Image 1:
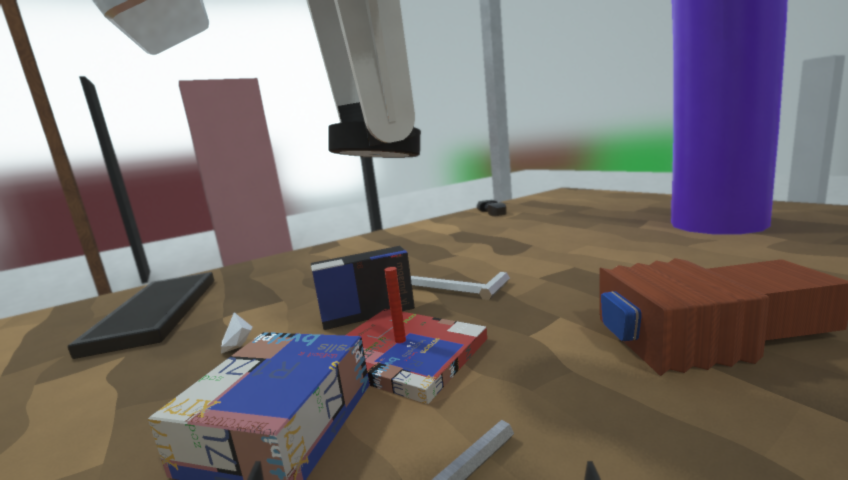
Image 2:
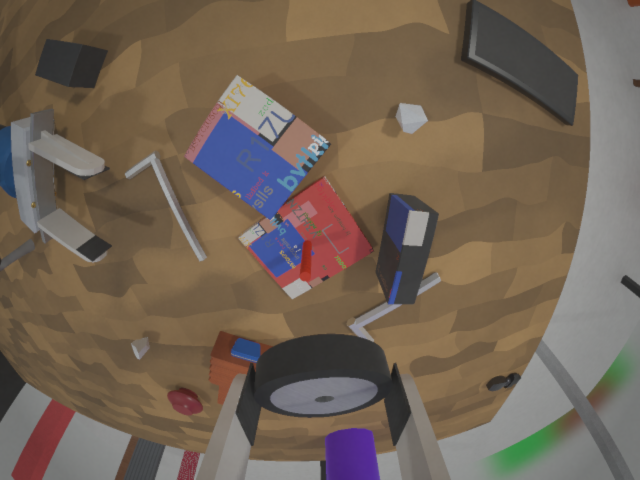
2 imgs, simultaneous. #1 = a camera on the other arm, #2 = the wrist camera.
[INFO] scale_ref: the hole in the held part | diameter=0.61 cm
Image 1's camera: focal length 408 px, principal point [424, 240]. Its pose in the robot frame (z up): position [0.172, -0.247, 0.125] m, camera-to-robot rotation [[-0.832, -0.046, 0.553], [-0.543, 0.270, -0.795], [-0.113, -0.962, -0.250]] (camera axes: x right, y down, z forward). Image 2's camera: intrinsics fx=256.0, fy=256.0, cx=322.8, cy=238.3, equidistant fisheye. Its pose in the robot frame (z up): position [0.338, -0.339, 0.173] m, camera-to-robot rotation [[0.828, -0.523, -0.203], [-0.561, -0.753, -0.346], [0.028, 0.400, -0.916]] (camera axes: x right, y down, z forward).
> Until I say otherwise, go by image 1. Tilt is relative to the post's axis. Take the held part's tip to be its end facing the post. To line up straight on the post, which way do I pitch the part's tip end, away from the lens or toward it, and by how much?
Away from the lens, 6.4°

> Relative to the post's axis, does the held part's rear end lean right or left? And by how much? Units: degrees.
right, 9.1 degrees

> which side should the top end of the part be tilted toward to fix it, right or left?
left

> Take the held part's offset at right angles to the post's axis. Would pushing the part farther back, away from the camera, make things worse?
Yes

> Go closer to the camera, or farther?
Closer.

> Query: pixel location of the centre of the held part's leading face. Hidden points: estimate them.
[374, 154]

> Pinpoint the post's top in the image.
[390, 268]

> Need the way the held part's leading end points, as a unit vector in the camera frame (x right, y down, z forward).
[-0.03, 0.99, 0.13]

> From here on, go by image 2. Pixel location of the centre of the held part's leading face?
[321, 367]

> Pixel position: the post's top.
[305, 276]

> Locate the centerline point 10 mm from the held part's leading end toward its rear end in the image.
[324, 394]

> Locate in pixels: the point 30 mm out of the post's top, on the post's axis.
[302, 316]

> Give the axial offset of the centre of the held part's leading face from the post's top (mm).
55 mm

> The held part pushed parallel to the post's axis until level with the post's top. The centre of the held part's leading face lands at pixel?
[318, 280]

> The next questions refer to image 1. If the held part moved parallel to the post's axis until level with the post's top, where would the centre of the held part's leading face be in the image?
[390, 264]

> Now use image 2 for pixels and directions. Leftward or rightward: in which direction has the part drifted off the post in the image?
Rightward

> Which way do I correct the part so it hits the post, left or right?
left
